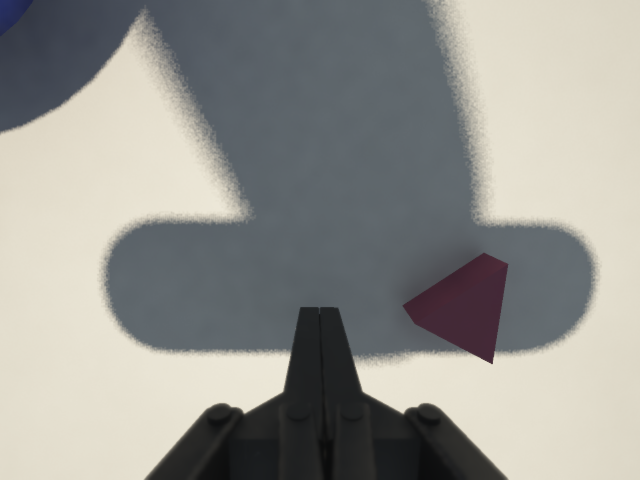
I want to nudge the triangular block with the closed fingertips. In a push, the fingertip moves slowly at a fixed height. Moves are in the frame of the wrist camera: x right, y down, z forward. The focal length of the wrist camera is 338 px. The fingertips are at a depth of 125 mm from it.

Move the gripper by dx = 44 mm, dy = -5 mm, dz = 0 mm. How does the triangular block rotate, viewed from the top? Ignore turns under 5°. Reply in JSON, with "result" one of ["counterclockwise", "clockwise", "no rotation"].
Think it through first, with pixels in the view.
The push goes from [318, 331] to [438, 317].
In the view, it goes mostly right.
The center of mass is at [461, 309]. Projected to the push's height, it's at [466, 313].
The push's line passes through the center of mass.
Pushing right, through the center of mass, slides it with almost no turn.
Answer: {"result": "no rotation"}
